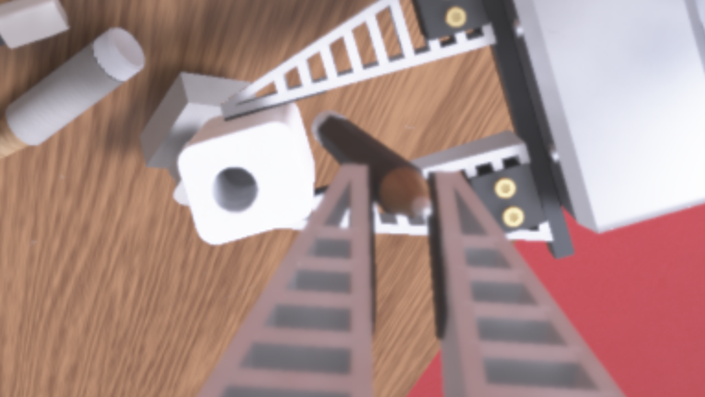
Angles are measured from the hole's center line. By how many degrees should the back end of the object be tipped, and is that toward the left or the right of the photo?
6.7°, toward the left.

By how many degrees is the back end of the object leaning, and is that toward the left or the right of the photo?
6.7°, toward the right.

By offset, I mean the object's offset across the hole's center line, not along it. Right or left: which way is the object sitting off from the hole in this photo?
right

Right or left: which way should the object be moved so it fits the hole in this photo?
left

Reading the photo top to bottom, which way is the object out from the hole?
Toward the top

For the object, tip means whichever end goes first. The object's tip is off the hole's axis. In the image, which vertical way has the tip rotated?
Down
